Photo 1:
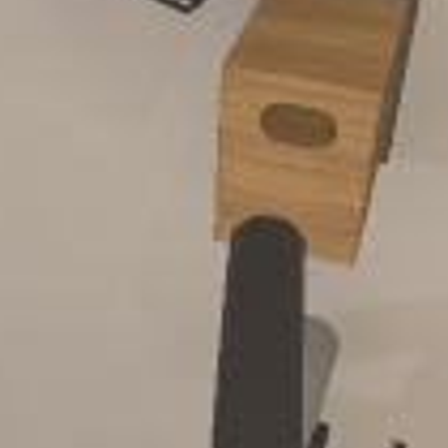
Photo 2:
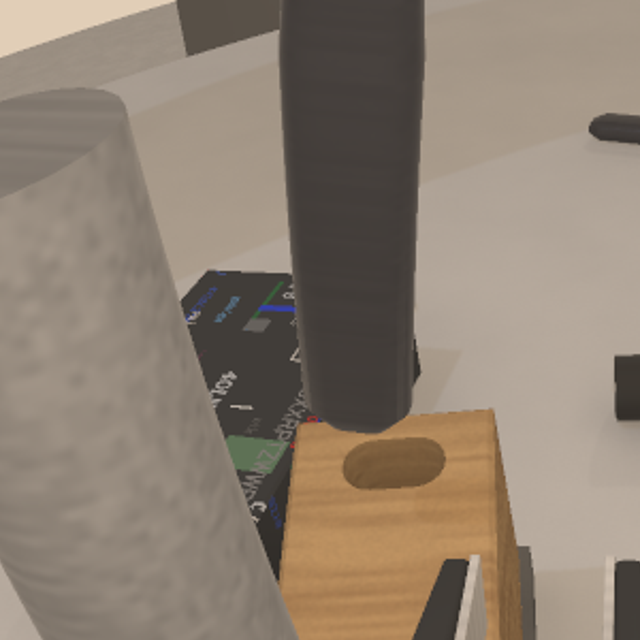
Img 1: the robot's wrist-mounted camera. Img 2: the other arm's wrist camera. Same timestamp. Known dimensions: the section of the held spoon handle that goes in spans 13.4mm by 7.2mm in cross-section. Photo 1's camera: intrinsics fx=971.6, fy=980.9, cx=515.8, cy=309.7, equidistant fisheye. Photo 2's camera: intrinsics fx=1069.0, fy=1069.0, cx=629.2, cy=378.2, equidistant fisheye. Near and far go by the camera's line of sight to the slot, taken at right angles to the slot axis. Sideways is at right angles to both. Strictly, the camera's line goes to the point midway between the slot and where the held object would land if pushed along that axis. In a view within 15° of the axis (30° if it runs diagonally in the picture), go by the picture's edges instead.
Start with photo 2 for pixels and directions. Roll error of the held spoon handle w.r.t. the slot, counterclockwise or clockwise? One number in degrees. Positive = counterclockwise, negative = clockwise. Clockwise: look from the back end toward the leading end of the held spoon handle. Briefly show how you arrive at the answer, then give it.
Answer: Across its leading end, its midline runs from (328, 415) to (390, 422)
Matched to the slot, that would run from (327, 417) to (390, 419)
So it's rolled about 6° clockwise
=> -6
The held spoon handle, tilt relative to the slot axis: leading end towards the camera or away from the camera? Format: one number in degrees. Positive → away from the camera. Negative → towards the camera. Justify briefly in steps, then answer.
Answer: If it were straight, the held spoon handle would be seen about 42° from end-on
It's seen about 38° from end-on
Its back end leans 42 - 38 = 4° towards the camera, so its leading end points away from the camera
=> 4
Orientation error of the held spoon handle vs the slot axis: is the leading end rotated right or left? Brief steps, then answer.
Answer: Leading end at (359, 418)
50 mm back along its center line: (351, 81)
If it were straight, that would be at (262, 73)
The difference has a component of 83.9 px right
At about 10.82 px/mm, that's 83.9 / 10.82 = 7.8 mm
Its back end leans asin(7.8 / 50) = 9° that way, so its leading end points left
=> Left
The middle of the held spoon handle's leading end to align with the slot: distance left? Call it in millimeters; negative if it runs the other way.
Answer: -2.7
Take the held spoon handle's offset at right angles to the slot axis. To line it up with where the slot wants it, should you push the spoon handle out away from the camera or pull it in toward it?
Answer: Push out
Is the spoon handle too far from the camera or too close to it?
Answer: Too close to the camera, by 7.6 mm.
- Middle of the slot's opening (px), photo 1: (298, 126)
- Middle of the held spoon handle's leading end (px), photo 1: (269, 225)
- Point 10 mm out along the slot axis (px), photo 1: (286, 156)
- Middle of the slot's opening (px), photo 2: (393, 463)
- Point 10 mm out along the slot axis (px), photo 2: (380, 418)
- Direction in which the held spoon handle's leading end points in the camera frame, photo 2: [-0.17, 0.64, 0.75]
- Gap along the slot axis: 19.7 mm
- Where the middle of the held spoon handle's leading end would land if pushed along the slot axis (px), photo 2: (388, 509)
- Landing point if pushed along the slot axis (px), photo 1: (292, 161)
